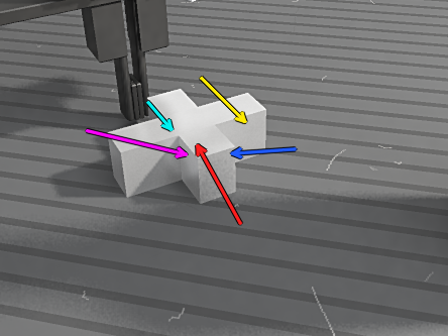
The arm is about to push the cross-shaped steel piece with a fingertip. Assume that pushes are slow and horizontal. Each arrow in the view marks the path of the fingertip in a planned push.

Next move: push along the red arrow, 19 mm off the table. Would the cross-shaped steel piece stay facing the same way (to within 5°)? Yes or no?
Yes
